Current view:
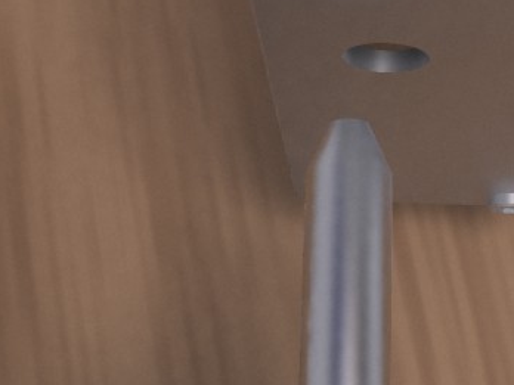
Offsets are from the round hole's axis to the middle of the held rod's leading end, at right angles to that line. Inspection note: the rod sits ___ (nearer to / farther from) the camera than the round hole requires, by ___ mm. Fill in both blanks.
Nearer to, 2.7 mm
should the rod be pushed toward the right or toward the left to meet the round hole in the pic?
toward the right
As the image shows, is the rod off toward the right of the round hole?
No
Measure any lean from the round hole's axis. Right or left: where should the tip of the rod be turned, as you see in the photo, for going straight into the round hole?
right
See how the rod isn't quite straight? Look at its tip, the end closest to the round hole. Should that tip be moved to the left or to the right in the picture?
Right
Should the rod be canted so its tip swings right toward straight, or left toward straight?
Right
